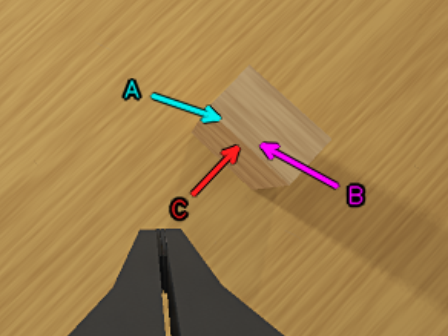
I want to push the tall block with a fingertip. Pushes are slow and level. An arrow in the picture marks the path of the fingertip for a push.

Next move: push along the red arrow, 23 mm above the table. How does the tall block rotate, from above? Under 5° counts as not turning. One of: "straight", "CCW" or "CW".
straight
